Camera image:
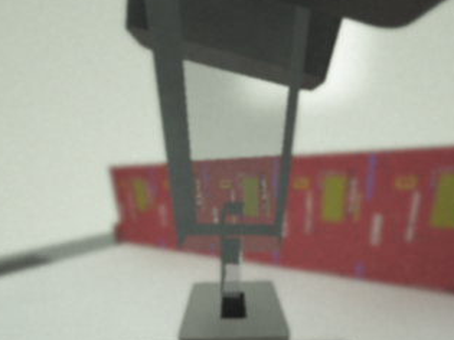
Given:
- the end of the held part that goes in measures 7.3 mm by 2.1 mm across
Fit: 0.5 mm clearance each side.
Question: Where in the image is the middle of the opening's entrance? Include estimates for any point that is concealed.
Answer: [233, 304]
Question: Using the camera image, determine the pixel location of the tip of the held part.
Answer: [232, 284]
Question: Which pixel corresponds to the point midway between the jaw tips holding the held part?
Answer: [228, 27]
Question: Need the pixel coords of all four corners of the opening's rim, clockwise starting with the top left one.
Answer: [221, 292], [244, 291], [247, 318], [219, 319]
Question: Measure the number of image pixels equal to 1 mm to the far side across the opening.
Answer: 3.3
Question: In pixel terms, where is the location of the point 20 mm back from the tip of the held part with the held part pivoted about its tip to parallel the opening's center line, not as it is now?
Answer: [226, 78]
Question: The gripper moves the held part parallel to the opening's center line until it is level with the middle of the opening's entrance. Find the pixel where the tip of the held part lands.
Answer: [232, 302]
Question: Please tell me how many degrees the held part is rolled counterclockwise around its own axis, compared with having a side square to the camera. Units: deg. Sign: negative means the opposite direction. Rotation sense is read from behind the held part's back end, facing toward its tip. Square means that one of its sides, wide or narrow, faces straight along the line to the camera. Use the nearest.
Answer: -3
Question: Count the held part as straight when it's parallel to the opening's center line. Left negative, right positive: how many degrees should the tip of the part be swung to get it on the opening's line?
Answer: 2°
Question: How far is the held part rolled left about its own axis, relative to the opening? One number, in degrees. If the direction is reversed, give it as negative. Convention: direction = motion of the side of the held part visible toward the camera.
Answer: 4
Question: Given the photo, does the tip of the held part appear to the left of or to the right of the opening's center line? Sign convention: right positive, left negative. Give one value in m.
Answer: -0.0001
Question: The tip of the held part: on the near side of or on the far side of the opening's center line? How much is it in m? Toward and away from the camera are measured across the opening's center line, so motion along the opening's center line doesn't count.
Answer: Far side, 0.0004 m
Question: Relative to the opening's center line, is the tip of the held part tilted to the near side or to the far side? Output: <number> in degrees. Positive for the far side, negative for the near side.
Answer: 3
